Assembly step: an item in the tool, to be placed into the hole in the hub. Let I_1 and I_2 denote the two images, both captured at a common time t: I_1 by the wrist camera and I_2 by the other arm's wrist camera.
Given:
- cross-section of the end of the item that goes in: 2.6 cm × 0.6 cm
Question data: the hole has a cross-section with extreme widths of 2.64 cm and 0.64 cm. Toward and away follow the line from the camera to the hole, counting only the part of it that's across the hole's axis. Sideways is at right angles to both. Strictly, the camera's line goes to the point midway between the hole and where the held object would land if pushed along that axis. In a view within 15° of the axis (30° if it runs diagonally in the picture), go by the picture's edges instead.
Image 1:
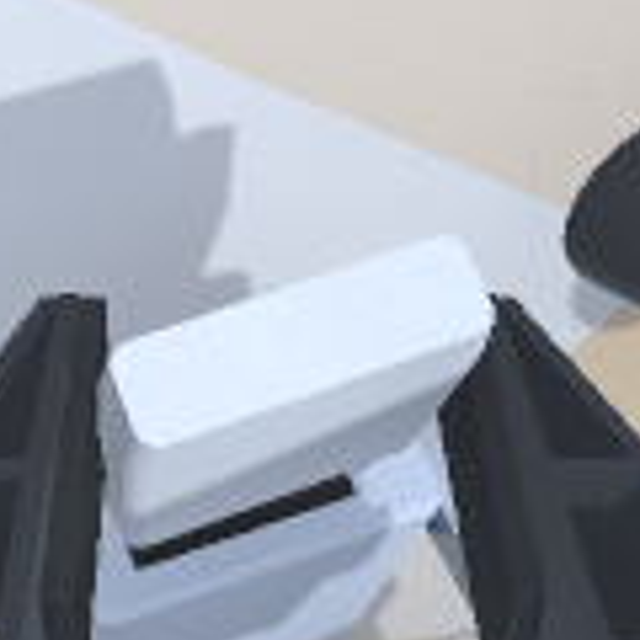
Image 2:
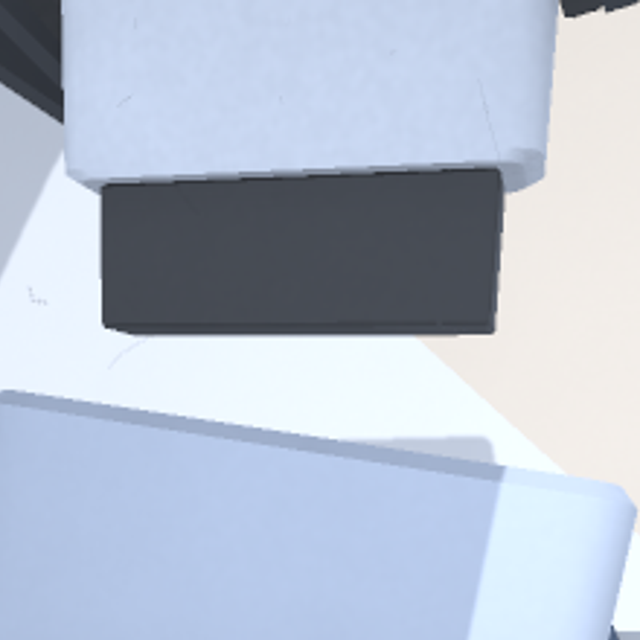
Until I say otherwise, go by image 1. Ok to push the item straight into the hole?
No. Tilt the item's rear end 10° further from the camera, pivoting on its tip. Then push it straight in.
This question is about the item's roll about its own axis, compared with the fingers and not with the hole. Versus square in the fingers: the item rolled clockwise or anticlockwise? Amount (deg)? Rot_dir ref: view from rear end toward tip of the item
anticlockwise, 22°
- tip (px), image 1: (250, 479)
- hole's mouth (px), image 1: (238, 506)
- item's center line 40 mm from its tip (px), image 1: (300, 350)
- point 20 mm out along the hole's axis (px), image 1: (270, 425)
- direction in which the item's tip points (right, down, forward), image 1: [-0.08, 0.36, 0.93]
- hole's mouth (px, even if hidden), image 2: (276, 441)
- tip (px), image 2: (296, 331)
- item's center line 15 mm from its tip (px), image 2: (303, 85)
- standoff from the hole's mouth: 0.74 cm
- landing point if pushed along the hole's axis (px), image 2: (276, 441)
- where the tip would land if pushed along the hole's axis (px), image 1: (239, 506)
